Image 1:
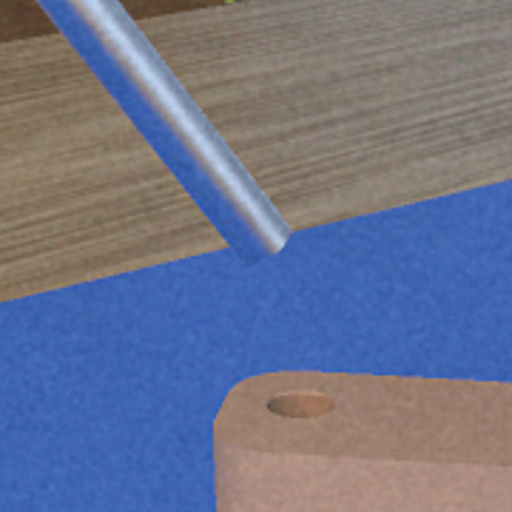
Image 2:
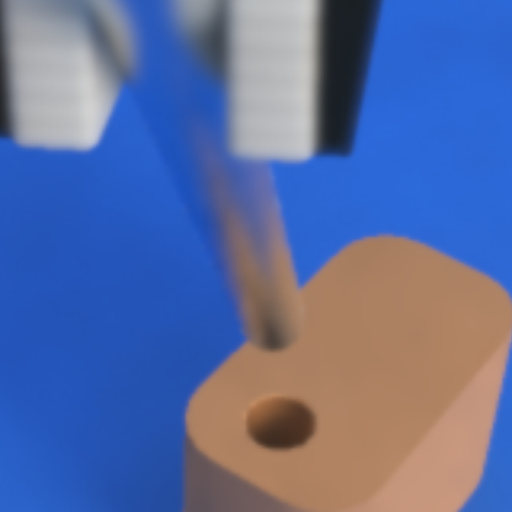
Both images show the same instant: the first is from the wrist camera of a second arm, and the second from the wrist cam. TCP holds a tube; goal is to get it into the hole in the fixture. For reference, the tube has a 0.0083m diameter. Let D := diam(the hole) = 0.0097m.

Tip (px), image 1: (266, 245)
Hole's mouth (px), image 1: (300, 403)
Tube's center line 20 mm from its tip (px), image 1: (180, 134)
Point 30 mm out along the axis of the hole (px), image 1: (297, 203)
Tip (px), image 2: (272, 319)
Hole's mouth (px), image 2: (280, 421)
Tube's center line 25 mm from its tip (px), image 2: (258, 277)
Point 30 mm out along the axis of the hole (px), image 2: (292, 264)
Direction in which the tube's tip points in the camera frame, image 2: [-0.01, 0.26, 0.96]
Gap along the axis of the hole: 23.9 mm
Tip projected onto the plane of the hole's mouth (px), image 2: (263, 441)
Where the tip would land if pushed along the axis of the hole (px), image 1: (270, 403)
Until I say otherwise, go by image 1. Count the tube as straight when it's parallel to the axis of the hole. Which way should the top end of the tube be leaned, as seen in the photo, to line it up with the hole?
Right
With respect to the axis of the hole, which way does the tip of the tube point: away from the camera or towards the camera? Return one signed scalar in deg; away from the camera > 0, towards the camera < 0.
10
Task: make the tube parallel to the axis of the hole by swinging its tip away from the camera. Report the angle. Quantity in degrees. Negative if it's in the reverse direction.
-10
